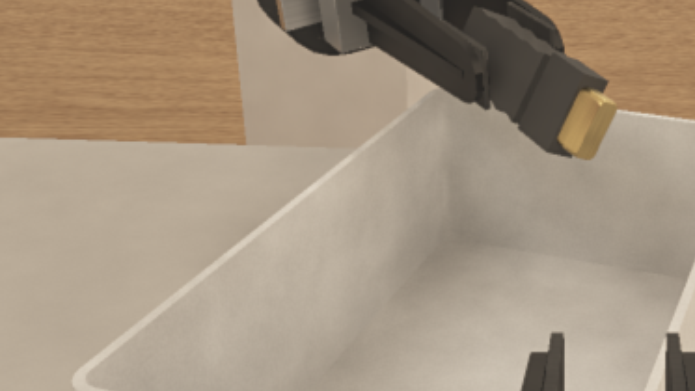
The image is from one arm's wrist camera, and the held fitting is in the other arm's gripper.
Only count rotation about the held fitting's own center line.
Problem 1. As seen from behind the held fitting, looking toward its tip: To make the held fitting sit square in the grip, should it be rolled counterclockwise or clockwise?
clockwise
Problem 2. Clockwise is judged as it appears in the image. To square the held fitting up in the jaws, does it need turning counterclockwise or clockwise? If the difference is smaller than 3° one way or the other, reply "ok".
counterclockwise
